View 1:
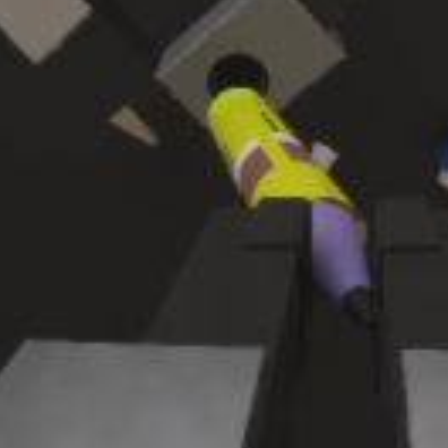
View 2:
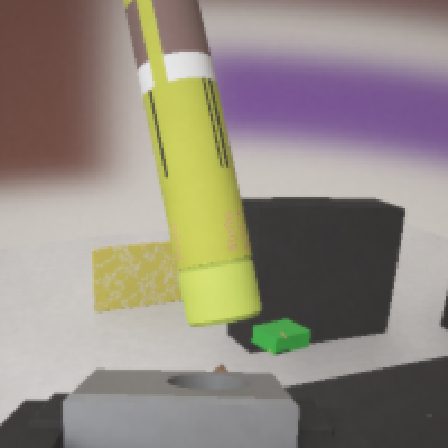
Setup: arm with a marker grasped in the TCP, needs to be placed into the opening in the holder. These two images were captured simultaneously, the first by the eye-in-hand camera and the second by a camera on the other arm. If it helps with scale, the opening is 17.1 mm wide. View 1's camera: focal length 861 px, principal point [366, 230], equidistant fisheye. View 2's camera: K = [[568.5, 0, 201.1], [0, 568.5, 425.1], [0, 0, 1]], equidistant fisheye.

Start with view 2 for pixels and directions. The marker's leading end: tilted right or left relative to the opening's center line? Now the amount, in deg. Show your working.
Leading end at [225, 320]
50 mm back along its center line: [180, 93]
If it were straight, that would be at [232, 89]
The difference has a component of 51.7 px left
At about 4.79 px/mm, that's 51.7 / 4.79 = 10.8 mm
Its tail end leans asin(10.8 / 50) = 12° that way, so its leading end points right
Answer: right, 12 degrees

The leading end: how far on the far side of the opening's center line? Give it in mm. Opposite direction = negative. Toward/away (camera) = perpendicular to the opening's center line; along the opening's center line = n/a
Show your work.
View 2: leading end at [225, 320], opening at [207, 381]
View 1: leading end at [237, 116], opening at [238, 82]
Let g be the gap along the axis, d the offset away from view 2's camera, and s the offset to the right in view 2
s ≈ 3.1 mm
In view 2 it looks 12.9 mm out along the axis: 0.98 g + 0.18 d = 12.9
In view 1 it looks 0.6 mm across the axis (right is positive): 0.69 d - 0.72 s = 0.6
Solving: g = 12.4 mm, d = 4.1 mm
Answer: +4.1

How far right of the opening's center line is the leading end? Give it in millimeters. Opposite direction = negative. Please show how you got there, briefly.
Leading end at [225, 320], opening at [207, 381]
Gap along the axis ≈ 12.3 mm
Pushed straight in, it lands at [223, 378]
Its miss has a component of 15.0 px right
Scale that way ≈ 4.79 px/mm
Offset = 15.0 / 4.79 = 3.1 mm
Answer: +3.1
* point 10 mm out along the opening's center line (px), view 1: [237, 95]
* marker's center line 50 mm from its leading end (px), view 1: [272, 169]
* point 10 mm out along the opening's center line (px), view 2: [209, 333]
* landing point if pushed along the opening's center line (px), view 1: [238, 100]
